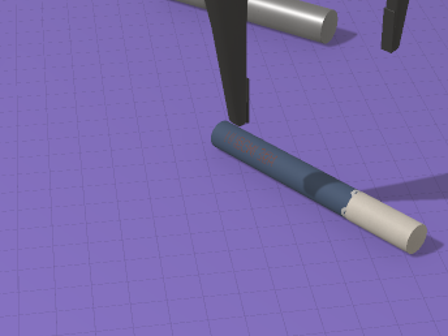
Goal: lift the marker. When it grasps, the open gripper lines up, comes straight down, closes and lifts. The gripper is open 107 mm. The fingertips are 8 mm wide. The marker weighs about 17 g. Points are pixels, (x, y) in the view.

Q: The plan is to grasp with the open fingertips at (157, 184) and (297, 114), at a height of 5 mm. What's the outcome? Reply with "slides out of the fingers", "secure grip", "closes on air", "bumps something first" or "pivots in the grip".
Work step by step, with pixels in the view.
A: Way in: clear.
The fingers overlap it by 11 mm from their tips.
Width at the pads: 15 mm
Once gripped, the pads press on it head-on.
Weight: about 17 g
Center of mass: (313, 183), 60 mm horizontally from the middle of where it's gripped
The pads can hold that.
Answer: secure grip
